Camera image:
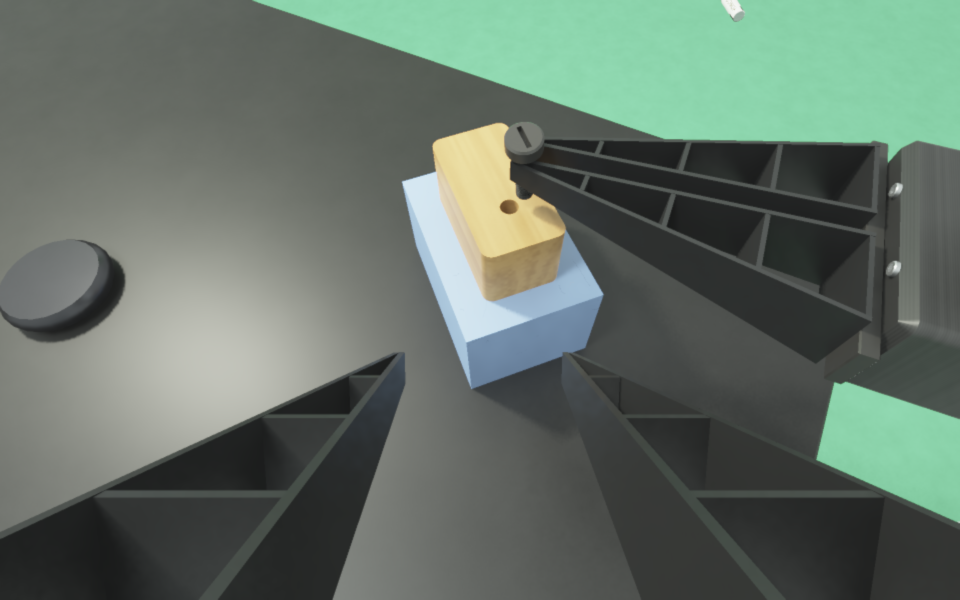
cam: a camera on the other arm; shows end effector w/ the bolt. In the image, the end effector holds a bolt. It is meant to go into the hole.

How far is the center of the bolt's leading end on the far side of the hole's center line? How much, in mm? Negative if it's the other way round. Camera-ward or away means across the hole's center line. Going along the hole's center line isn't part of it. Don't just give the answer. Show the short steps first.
Leading end at (524, 192), hole at (509, 206)
Gap along the axis ≈ 8.5 mm
Pushed straight in, it lands at (523, 205)
Its miss has a component of 1.8 px away from the camera
Scale that way ≈ 1.7 px/mm
Offset = 1.8 / 1.7 = 1.1 mm
Answer: +1.1

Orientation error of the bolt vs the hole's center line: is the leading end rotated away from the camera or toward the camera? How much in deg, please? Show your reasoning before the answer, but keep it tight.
If it were straight, the bolt would be seen about 42° from end-on
It's seen about 32° from end-on
Its top leans 42 - 32 = 10° toward the camera, so its leading end points away from the camera
Answer: away, 10 deg

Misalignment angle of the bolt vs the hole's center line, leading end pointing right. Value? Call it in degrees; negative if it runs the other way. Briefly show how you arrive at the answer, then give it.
Leading end at (524, 192)
30 mm back along its center line: (524, 150)
If it were straight, that would be at (528, 140)
The difference has a component of 3.5 px left
At about 2.57 px/mm, that's 3.5 / 2.57 = 1.4 mm
Its top leans asin(1.4 / 30) = 3° that way, so its leading end points right
Answer: +3
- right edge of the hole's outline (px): (518, 207)
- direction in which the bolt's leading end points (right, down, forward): [0.08, 0.36, 0.93]
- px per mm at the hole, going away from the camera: 1.7
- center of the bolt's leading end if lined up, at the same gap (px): (509, 194)
